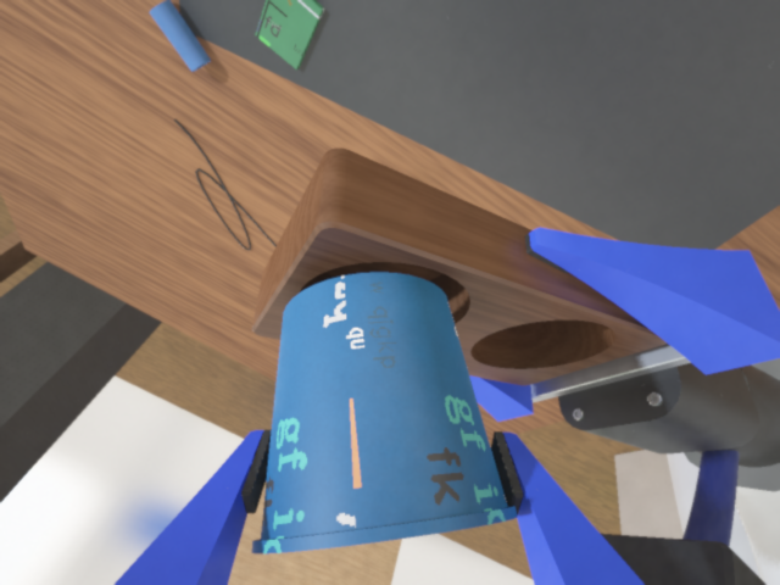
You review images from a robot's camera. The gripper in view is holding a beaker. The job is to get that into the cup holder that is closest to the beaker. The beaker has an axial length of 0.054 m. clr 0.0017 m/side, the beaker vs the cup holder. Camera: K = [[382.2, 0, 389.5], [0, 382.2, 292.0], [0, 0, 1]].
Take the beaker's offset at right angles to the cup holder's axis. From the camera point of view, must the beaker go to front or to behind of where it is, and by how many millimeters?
To behind, 1.4 mm
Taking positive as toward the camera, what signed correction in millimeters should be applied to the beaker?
-1.4 mm
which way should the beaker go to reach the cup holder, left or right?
right
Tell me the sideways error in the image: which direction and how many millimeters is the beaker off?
Left, 4.9 mm
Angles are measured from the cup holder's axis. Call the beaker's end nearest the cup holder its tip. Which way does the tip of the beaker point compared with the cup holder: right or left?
Left
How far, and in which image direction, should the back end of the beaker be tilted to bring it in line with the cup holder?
7° to the left
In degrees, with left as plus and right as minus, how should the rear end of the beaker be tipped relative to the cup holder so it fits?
+7°
